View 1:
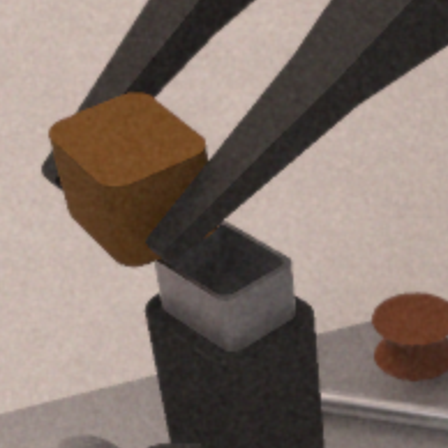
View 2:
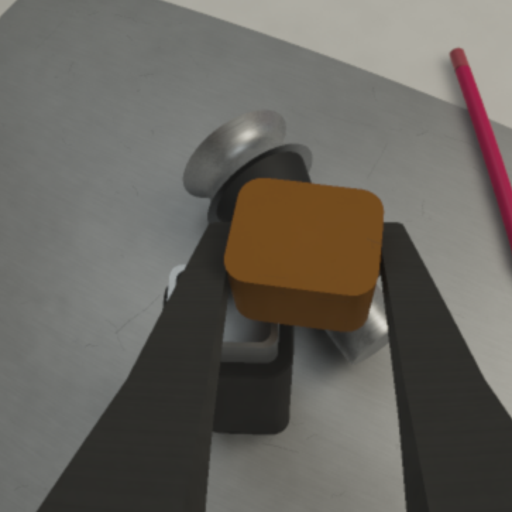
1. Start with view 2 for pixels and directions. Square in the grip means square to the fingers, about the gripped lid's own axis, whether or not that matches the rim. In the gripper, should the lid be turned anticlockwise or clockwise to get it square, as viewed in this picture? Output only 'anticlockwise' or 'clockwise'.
anticlockwise
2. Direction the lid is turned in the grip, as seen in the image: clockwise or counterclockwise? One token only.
clockwise
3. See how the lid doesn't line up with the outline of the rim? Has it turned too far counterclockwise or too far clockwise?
clockwise
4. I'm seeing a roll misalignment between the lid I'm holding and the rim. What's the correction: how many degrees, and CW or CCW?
8° CCW
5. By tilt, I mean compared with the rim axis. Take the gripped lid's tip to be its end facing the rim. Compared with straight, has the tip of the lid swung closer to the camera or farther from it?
closer
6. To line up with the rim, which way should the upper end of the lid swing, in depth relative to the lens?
Toward the lens
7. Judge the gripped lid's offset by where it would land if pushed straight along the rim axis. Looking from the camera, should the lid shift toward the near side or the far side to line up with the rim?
Near side
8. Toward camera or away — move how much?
3.7 mm toward the camera.
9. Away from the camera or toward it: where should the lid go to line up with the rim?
Toward it
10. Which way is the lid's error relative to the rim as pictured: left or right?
Right
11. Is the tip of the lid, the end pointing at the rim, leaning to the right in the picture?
Yes
